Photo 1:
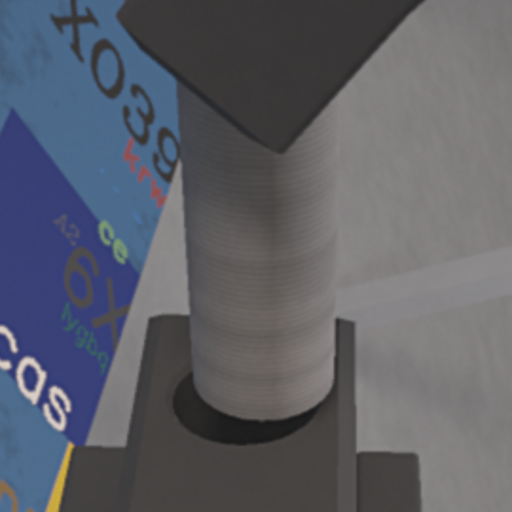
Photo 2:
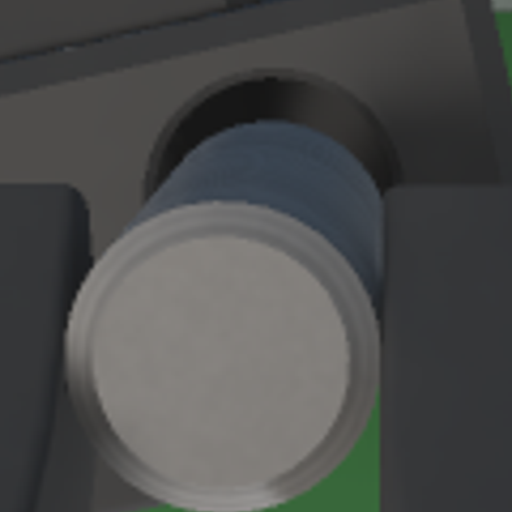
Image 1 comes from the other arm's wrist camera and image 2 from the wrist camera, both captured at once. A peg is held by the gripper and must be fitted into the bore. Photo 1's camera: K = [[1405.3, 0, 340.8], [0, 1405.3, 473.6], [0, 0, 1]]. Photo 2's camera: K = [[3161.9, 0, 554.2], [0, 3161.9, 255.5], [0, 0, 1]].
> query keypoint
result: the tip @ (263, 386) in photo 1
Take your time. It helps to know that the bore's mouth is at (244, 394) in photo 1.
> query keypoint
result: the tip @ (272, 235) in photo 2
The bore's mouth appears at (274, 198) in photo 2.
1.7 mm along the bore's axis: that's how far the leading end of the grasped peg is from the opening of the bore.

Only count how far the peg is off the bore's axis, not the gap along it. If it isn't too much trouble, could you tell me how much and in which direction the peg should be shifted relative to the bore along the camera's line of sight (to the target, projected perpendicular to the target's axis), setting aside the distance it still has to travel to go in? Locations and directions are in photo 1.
0.7 mm away from the camera
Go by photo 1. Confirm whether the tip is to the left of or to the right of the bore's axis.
Right
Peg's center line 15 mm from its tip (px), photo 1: (261, 266)
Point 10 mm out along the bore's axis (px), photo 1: (241, 317)
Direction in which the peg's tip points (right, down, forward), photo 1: [-0.02, 0.74, 0.67]
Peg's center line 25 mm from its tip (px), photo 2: (252, 284)
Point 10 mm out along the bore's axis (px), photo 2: (267, 214)
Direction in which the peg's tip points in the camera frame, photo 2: [-0.05, -0.11, 0.99]
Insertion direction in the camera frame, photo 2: [-0.05, -0.11, 0.99]
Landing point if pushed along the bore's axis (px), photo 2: (273, 232)
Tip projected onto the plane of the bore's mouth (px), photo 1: (264, 398)
